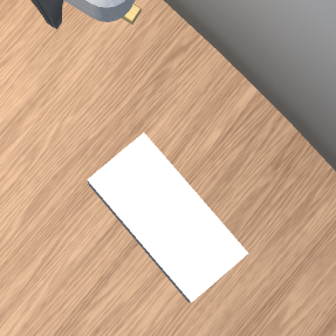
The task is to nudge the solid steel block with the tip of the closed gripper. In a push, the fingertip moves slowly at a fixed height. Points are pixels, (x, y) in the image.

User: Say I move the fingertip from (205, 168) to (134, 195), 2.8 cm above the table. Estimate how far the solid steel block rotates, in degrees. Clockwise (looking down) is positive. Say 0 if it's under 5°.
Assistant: -33
